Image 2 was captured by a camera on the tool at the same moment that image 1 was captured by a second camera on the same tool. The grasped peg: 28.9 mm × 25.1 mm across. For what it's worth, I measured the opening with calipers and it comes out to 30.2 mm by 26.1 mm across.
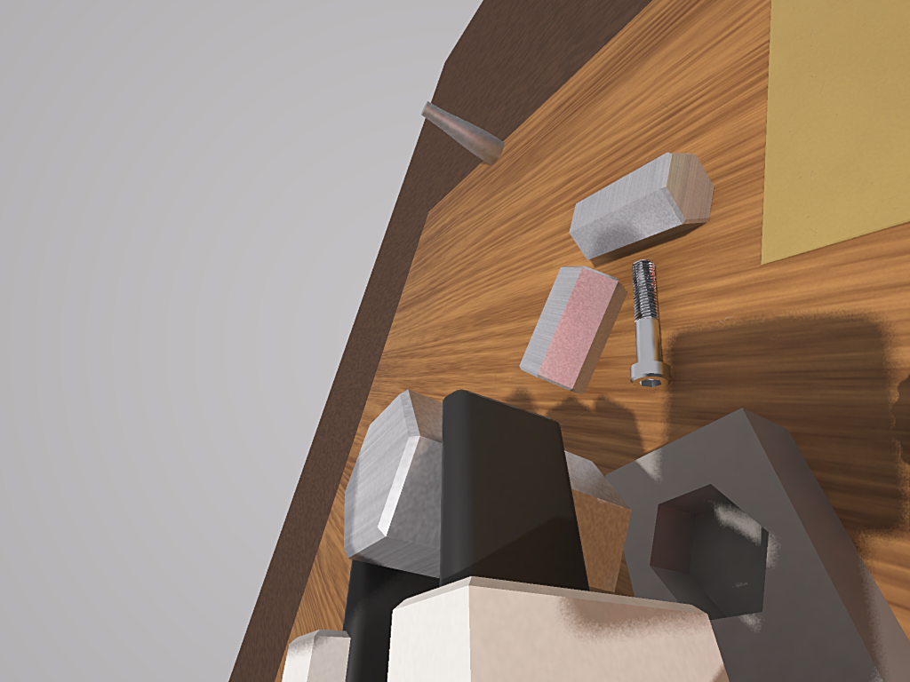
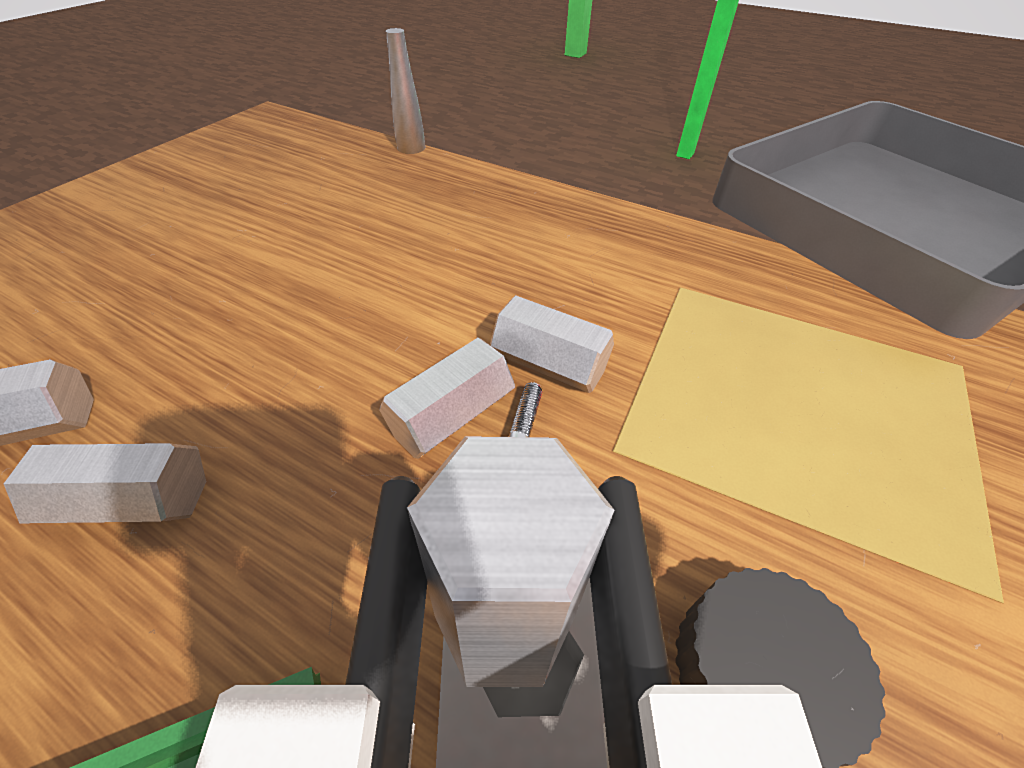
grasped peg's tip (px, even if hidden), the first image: [579, 531]
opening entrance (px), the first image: [703, 550]
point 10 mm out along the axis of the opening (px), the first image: [674, 543]
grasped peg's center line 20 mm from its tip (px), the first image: [502, 507]
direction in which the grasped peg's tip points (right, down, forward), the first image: [0.85, 0.38, 0.37]
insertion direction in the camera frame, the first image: [0.86, 0.34, 0.38]
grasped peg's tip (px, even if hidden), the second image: [504, 619]
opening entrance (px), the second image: [526, 656]
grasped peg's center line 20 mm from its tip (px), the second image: [507, 581]
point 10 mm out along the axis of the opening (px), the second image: [527, 646]
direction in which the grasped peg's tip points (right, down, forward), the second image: [-0.03, 0.68, 0.73]
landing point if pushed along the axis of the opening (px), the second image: [504, 654]
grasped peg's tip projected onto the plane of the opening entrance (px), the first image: [681, 554]
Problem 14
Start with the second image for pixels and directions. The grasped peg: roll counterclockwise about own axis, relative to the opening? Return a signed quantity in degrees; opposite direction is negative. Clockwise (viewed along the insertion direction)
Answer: -1
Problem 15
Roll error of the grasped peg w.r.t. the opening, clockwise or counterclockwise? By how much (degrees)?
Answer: 1° clockwise
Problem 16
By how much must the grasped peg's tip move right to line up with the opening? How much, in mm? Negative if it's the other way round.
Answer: 5.7
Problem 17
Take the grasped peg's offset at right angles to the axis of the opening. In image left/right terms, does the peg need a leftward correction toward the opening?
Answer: No
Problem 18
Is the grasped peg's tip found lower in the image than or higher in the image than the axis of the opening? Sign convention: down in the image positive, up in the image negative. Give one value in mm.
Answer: -0.3
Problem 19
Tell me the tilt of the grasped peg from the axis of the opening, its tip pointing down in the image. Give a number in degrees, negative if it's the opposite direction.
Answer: 3
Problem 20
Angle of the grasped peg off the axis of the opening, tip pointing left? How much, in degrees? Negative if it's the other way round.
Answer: 1
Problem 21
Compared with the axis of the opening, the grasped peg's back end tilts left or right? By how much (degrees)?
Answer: 1° right
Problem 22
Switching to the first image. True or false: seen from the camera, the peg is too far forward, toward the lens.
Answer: False
